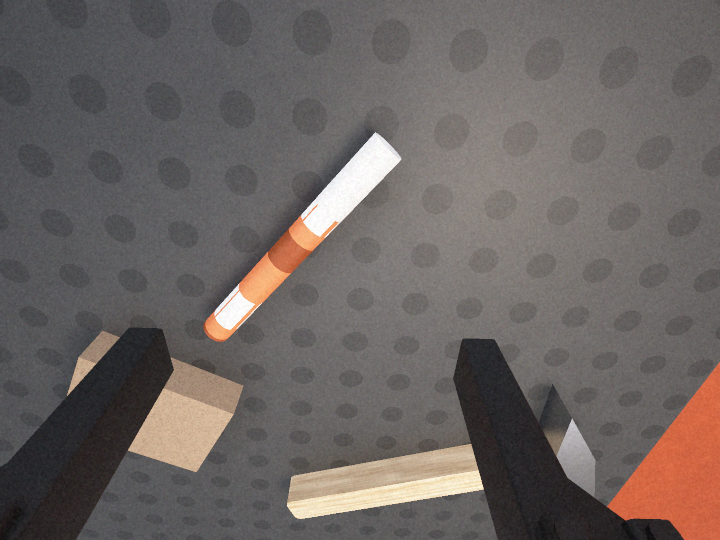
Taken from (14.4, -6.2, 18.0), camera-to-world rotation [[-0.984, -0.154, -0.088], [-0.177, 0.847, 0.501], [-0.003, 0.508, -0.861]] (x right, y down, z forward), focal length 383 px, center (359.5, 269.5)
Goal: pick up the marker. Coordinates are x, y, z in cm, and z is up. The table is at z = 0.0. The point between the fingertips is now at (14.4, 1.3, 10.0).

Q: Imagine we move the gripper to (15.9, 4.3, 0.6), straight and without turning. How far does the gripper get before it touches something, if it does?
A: All the way
